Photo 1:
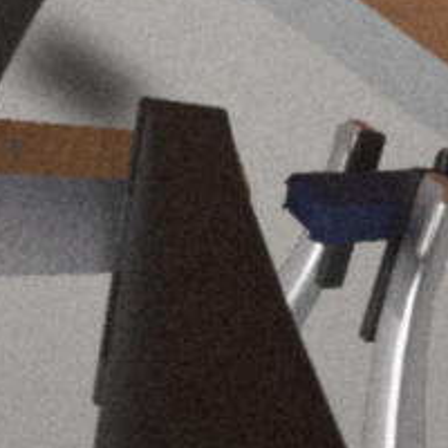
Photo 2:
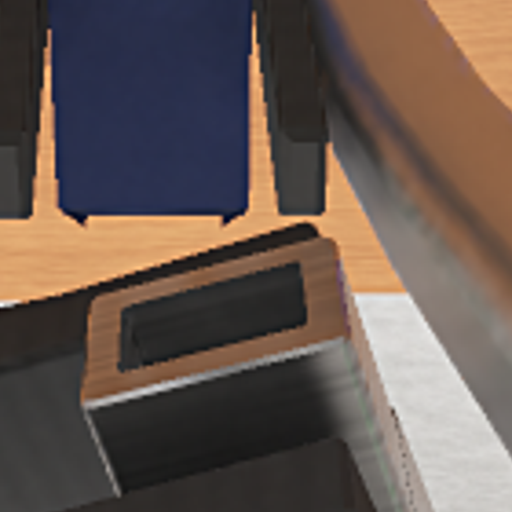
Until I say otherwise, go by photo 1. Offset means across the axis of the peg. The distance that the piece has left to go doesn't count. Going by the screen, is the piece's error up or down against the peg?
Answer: The error is up on the screen.
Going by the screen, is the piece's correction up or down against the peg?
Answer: The correction is down on the screen.
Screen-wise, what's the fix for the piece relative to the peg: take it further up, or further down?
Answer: Take it further down on the screen.
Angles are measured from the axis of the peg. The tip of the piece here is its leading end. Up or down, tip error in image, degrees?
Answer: Down 4.2°
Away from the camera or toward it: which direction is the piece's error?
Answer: Away from the camera.
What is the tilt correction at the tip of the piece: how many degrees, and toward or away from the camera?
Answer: 17.7° away from the camera
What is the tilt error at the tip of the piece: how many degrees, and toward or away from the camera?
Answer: 17.7° toward the camera
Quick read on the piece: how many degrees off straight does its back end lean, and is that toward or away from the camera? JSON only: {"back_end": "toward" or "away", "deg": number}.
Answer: {"back_end": "away", "deg": 17.7}
